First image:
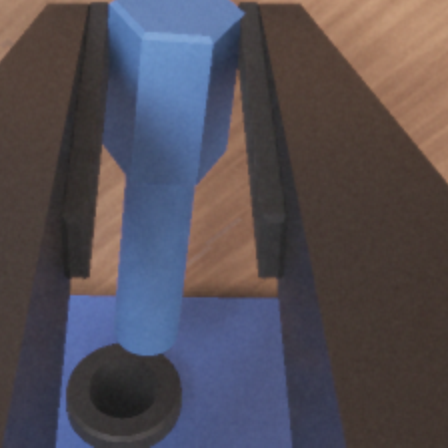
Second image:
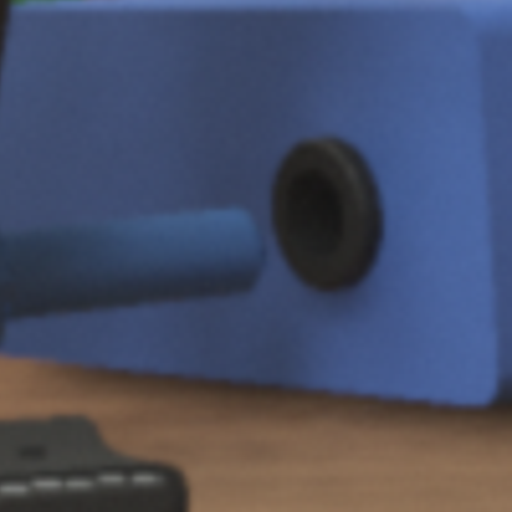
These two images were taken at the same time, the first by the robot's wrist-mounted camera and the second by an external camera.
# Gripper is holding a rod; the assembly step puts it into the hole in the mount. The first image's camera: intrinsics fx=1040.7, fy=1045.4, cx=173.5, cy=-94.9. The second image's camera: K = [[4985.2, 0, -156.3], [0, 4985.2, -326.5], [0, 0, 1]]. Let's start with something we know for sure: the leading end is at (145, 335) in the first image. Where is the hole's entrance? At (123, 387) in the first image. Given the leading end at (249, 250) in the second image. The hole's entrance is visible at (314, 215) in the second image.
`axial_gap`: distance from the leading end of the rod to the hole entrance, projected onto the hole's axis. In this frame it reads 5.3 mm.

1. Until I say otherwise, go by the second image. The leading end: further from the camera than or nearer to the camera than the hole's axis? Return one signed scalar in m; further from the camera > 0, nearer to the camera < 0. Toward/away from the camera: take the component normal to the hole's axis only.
0.0026

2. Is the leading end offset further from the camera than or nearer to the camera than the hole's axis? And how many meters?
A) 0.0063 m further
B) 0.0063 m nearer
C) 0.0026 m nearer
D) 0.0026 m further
D

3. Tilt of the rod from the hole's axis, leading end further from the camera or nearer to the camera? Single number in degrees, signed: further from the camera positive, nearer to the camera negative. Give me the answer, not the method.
-5
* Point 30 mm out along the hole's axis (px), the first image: (117, 176)
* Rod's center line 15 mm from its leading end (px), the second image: (96, 266)
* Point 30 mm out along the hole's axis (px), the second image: (22, 248)
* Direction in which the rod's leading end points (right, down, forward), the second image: [0.88, -0.04, 0.47]
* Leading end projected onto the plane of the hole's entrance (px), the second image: (299, 244)
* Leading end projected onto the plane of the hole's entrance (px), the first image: (145, 368)

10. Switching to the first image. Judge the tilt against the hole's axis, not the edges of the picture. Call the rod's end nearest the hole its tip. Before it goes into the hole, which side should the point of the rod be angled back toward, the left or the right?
It should be angled back toward the right.
